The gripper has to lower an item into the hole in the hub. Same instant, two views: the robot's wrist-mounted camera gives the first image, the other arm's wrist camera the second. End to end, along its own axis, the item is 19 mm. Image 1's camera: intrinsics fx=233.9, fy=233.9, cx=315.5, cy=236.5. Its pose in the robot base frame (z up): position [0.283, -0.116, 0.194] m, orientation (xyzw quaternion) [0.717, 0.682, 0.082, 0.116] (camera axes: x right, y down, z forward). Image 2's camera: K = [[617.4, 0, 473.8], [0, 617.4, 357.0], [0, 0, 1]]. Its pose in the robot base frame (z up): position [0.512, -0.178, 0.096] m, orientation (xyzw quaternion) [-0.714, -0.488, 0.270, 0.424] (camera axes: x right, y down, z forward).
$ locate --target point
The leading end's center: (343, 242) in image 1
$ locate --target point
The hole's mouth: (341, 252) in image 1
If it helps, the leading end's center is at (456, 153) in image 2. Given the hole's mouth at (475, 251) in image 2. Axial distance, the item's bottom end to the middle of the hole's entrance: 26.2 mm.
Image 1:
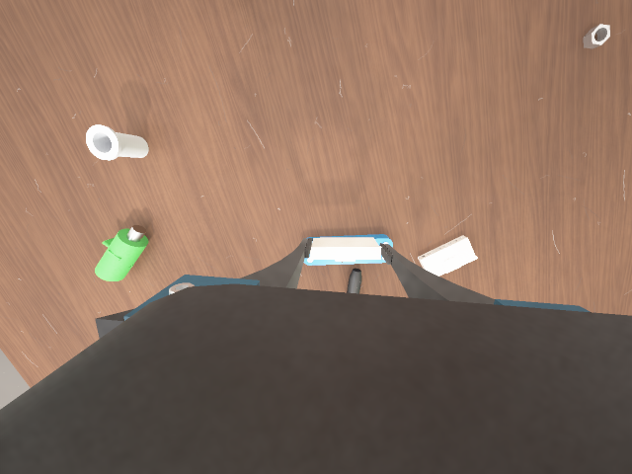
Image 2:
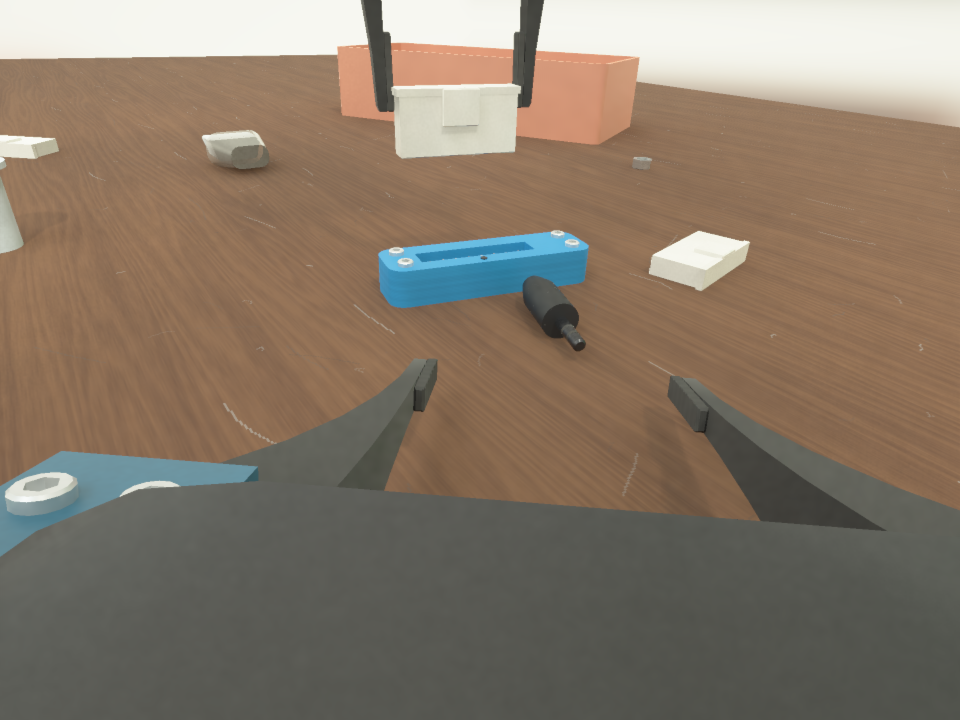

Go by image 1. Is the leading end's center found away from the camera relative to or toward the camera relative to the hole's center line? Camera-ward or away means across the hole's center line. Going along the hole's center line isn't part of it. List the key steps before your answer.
Image 1: leading end at (343, 242), hole at (341, 252)
Image 2: leading end at (456, 153), hole at (475, 251)
Let g be the gap along the axis, d the offset away from image 1's camera, and s the offset to the right in image 1
s ≈ 2.2 mm
In image 1 it looks -6.1 mm out along the axis: 0.35 g + 0.94 d - 0.02 s = -6.1
In image 2 it looks 29.7 mm out along the axis: 0.94 g - 0.29 d + 0.18 s = 29.7
Solving: g = 26.2 mm, d = -16.2 mm
So: toward

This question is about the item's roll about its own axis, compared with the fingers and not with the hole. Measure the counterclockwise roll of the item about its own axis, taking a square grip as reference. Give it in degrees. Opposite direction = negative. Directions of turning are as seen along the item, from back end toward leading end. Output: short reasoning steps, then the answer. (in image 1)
Across its leading end, its midline runs from (313, 242) to (373, 242)
Square in the fingers, that would run from (313, 240) to (372, 244)
So it's rolled about 4° counterclockwise
So: +4
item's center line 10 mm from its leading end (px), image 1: (344, 247)
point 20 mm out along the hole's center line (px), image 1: (343, 263)
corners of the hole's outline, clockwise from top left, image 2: (414, 253), (524, 241), (534, 249), (422, 262)
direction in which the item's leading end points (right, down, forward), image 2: [-0.02, 0.87, 0.50]
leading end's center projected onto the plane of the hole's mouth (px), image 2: (455, 235)
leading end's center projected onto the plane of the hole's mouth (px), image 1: (340, 231)

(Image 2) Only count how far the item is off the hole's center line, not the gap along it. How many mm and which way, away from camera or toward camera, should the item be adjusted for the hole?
15.0 mm toward the camera.

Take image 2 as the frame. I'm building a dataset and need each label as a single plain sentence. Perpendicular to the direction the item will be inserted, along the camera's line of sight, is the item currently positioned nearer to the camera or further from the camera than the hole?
It is positioned further from the camera.
